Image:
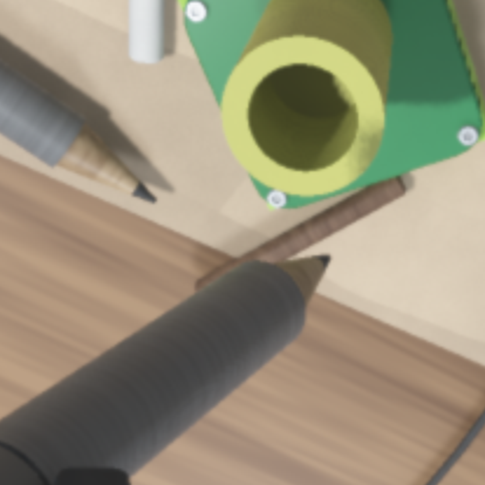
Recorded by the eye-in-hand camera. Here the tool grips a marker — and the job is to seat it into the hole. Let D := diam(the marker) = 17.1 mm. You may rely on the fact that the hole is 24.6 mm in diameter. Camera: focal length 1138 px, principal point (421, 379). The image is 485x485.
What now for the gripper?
Tilt the marker's tail end 20° right, pivoting on its leading end. Shift the marker 12 mm left and 16 mm closer to the camera. Then push it straight in.
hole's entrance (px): (303, 118)
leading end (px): (327, 257)
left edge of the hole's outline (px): (248, 104)
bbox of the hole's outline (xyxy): [247, 63, 358, 171]
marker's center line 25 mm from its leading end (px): (272, 298)
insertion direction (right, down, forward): [0.00, -0.51, 0.86]
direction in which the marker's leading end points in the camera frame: [0.34, -0.39, 0.85]
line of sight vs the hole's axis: 19°
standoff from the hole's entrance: 34 mm
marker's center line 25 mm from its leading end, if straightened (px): (317, 313)
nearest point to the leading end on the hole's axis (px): (287, 172)
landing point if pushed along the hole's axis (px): (338, 196)
